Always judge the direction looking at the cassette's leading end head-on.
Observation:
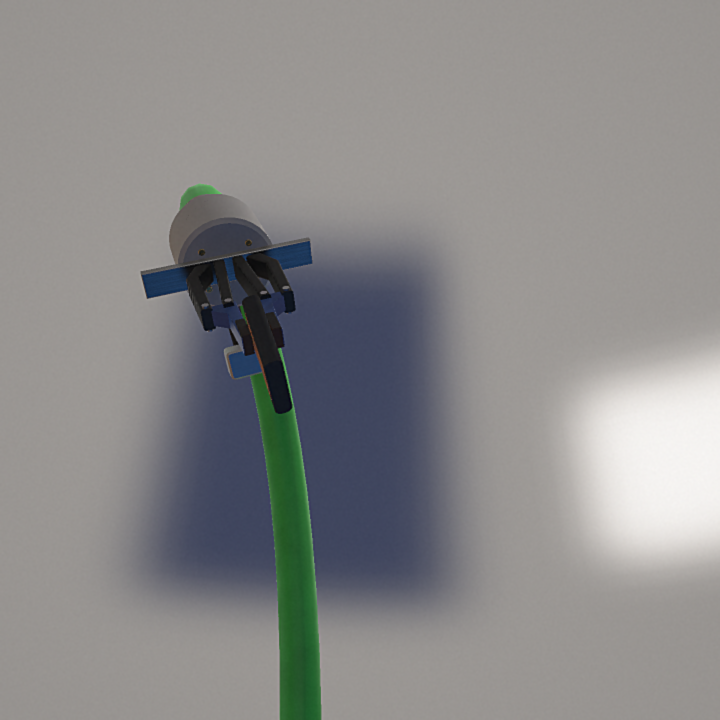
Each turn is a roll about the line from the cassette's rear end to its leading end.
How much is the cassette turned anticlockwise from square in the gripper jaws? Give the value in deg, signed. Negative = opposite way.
6
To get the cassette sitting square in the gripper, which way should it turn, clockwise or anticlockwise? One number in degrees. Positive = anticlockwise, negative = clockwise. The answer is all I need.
-6
